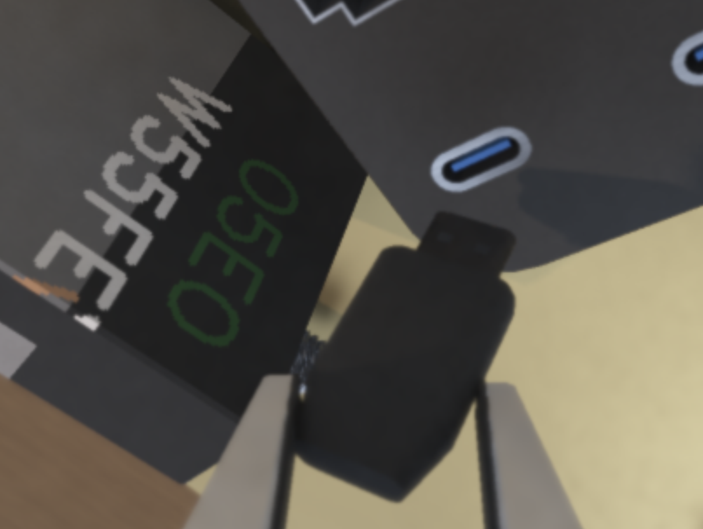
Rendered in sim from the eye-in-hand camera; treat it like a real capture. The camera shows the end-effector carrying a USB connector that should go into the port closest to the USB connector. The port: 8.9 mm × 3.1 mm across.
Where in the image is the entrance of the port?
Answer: [480, 160]
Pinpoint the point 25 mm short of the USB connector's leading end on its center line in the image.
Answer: [363, 441]
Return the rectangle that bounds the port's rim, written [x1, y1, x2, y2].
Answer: [441, 135, 520, 183]
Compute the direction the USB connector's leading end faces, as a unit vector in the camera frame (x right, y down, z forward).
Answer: [0.46, -0.73, 0.51]
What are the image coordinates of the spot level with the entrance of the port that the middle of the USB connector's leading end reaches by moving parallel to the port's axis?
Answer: [481, 167]
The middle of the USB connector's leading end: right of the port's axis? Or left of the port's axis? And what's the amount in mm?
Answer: right, 0.2 mm
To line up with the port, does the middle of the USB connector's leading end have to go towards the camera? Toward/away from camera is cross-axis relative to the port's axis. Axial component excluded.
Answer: yes
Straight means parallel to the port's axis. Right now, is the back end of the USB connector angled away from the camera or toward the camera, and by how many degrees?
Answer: Away from the camera, 12 degrees
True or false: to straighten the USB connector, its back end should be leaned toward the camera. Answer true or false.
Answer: true
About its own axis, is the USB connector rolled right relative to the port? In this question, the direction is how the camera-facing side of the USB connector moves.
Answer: yes
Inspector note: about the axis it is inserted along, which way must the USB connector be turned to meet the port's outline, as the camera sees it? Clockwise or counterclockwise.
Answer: counterclockwise
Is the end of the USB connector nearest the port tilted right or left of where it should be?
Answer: right
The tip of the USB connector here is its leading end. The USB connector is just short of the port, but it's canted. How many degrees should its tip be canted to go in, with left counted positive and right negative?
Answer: +17°
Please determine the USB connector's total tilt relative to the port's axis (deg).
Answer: 21°
